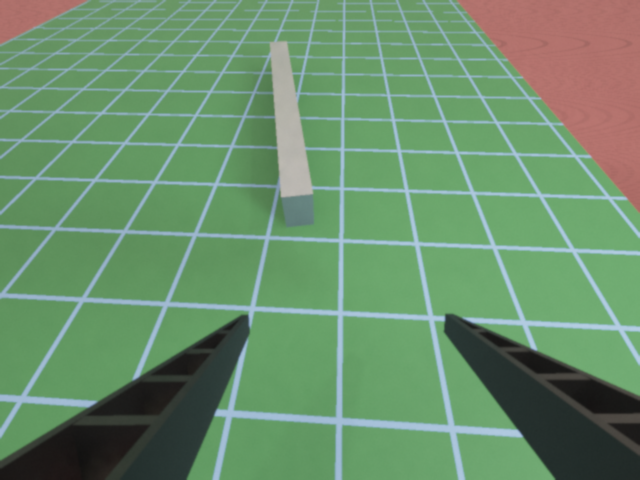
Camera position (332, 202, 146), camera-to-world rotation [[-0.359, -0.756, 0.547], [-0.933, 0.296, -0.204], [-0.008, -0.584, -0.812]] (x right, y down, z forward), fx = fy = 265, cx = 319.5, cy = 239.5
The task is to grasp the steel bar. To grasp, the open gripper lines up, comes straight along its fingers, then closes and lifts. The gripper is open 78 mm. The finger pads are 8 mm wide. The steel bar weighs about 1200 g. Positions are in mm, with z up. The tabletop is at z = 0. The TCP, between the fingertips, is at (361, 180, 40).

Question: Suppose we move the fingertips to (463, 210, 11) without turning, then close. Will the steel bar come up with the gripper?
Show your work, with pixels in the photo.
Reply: Open fingertips: (183, 213) and (299, 213)
Their height above the table: 11 mm
Way in: a finger hits the steel bar at (298, 207).
Answer: No

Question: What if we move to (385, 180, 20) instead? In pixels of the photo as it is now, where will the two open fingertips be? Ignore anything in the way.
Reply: (248, 293) and (400, 292)
